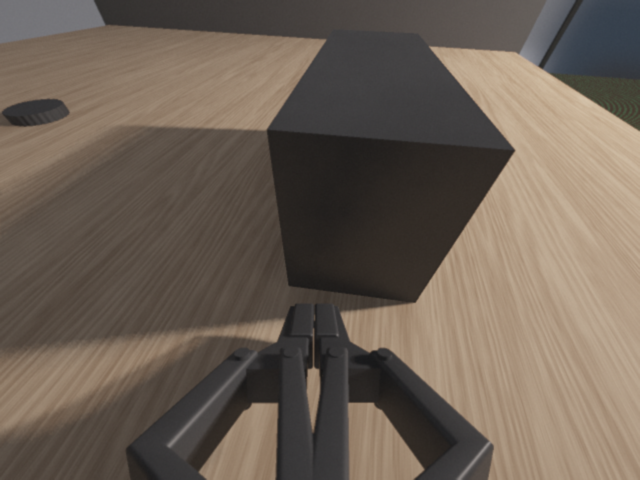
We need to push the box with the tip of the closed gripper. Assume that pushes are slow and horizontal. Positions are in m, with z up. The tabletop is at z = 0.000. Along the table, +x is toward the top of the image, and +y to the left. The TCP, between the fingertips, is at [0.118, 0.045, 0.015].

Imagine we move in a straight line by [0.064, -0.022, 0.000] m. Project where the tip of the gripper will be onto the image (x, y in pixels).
[349, 223]

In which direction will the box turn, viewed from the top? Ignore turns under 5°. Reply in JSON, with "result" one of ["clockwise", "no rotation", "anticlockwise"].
{"result": "no rotation"}

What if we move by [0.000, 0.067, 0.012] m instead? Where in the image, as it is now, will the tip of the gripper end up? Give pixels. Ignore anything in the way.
[157, 304]

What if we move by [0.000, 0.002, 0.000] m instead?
[309, 317]

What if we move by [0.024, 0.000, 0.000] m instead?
[314, 275]
